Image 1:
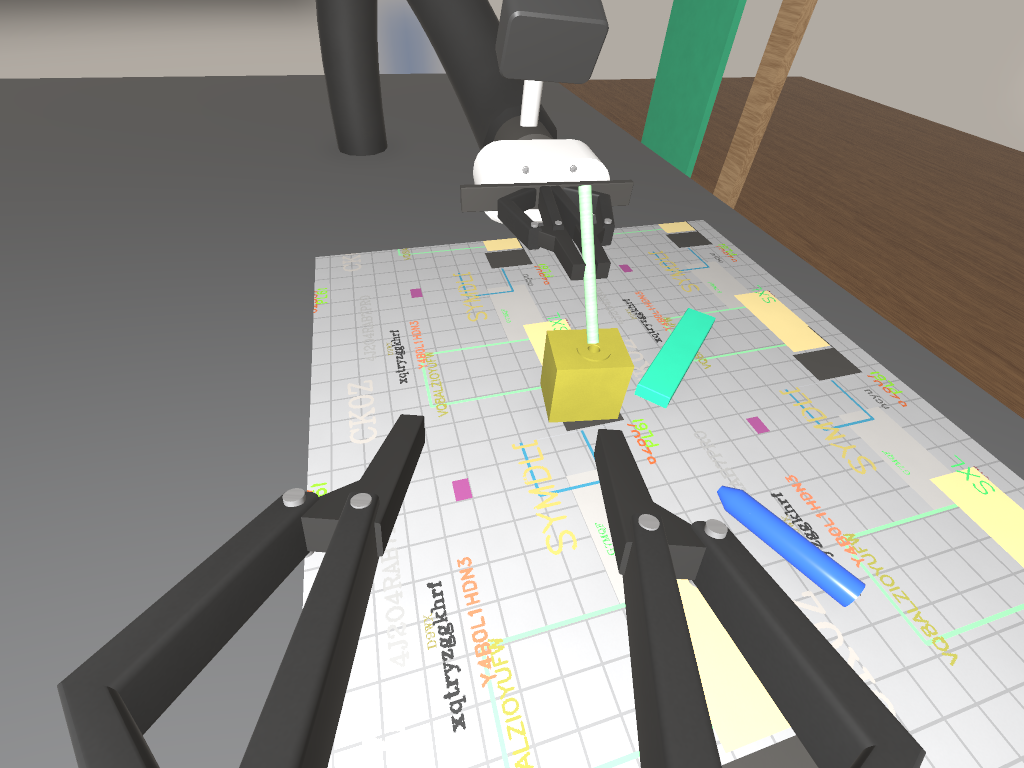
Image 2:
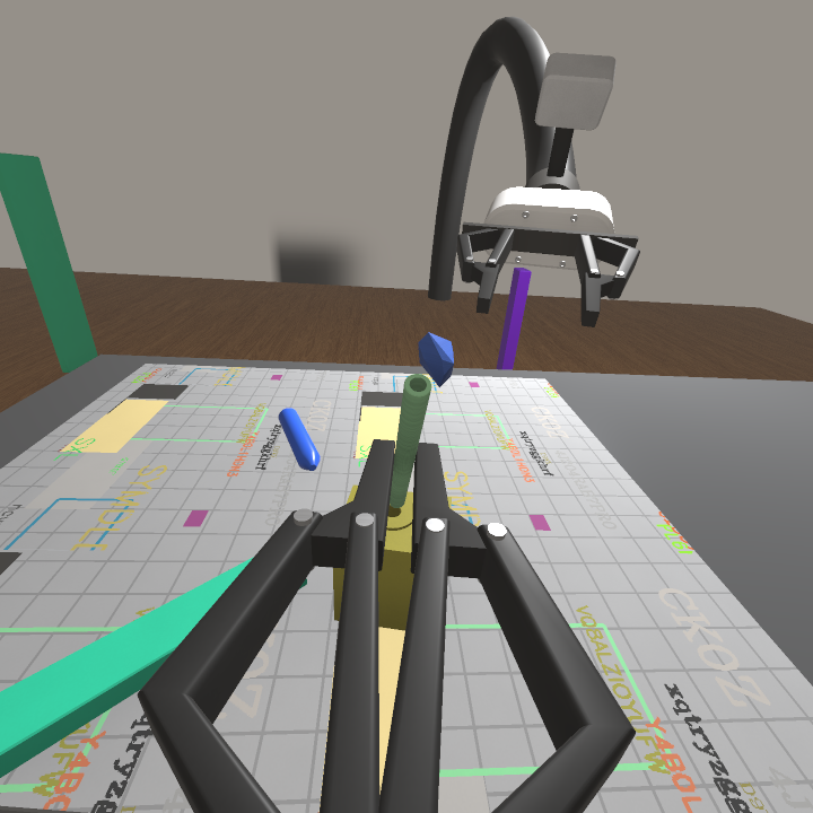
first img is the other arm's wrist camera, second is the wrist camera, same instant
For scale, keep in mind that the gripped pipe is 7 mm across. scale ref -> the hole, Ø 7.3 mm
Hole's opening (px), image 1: (594,348)
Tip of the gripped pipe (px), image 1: (593,342)
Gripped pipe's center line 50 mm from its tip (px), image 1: (588,255)
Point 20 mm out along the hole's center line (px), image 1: (600,322)
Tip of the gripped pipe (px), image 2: (396,500)
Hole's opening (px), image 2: (392,510)
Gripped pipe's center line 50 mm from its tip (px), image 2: (406,448)
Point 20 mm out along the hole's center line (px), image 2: (394,473)
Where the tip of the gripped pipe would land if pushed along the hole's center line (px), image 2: (396,510)
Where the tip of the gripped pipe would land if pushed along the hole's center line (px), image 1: (591,349)
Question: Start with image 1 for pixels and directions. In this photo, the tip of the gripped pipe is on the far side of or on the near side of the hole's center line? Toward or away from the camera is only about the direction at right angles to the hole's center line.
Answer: Near side
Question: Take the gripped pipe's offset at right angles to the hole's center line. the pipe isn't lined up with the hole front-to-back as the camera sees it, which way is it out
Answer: forward, toward the camera
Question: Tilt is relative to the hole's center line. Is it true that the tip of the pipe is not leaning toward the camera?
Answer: No
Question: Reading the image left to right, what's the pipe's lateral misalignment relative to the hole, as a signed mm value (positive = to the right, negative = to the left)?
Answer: -1.3 mm
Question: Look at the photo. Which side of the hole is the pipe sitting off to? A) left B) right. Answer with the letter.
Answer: A
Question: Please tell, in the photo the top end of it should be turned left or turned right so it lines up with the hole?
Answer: right
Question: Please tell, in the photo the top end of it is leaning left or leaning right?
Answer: left
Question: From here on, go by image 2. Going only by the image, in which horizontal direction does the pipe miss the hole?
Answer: Rightward
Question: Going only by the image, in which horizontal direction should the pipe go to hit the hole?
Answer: Leftward
